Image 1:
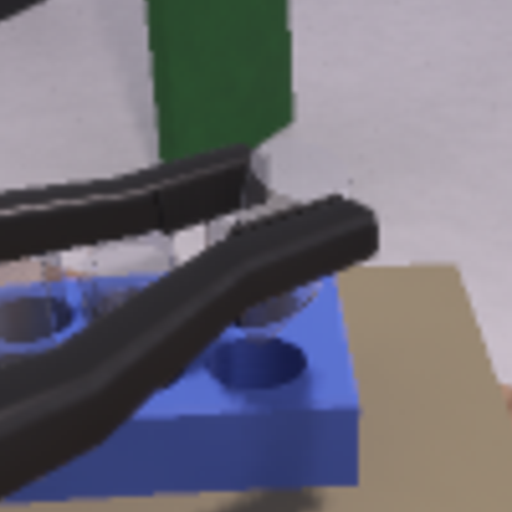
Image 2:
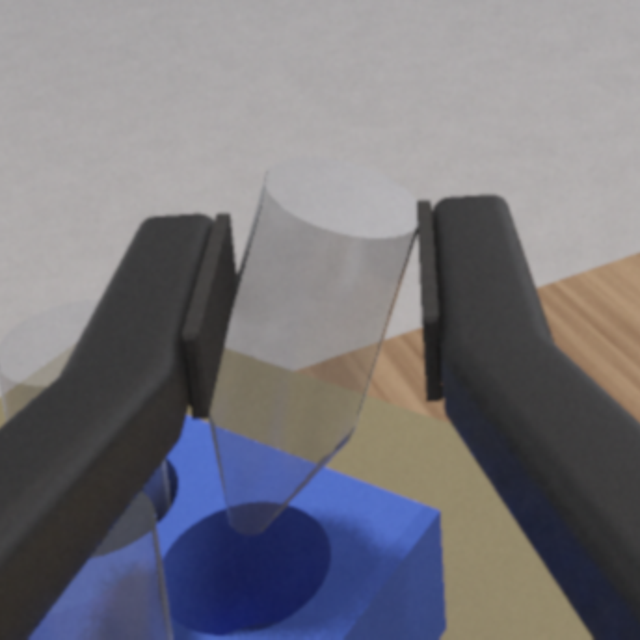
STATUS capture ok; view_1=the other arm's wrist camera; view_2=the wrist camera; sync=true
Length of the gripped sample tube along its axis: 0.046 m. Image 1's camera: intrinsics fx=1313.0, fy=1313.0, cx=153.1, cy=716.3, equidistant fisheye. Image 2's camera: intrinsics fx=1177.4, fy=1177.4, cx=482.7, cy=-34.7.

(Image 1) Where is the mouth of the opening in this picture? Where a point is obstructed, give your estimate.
(256, 362)
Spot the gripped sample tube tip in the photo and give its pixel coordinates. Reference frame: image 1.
(256, 337)
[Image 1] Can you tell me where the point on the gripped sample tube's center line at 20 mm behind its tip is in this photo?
(274, 269)
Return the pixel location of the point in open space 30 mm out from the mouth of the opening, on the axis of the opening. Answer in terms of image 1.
(250, 239)
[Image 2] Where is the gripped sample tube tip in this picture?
(247, 521)
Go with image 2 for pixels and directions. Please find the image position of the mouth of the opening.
(245, 564)
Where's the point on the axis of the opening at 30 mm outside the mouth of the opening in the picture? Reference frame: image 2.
(222, 364)
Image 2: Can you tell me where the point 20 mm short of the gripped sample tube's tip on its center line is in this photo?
(287, 386)
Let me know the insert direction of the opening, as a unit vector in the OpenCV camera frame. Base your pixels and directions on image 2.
[0.03, 0.96, 0.29]
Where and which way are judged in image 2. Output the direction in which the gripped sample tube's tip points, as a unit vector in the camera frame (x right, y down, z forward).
[-0.29, 0.93, 0.22]
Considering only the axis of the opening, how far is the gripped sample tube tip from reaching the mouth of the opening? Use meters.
0.0069 m
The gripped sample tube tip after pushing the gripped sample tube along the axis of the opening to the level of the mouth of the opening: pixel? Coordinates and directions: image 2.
(252, 564)
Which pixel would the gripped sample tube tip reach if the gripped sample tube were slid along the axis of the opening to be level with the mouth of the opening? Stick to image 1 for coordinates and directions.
(258, 364)
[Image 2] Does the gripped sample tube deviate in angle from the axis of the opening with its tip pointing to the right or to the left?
Left
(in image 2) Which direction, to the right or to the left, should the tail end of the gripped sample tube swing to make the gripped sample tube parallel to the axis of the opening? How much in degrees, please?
19 degrees left
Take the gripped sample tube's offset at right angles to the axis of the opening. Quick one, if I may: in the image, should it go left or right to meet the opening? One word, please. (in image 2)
left
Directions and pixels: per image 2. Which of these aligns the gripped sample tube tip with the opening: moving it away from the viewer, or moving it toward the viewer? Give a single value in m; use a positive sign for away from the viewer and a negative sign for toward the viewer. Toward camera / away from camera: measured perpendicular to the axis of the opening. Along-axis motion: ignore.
0.0004
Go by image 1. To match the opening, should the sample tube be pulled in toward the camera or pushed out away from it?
Pushed out
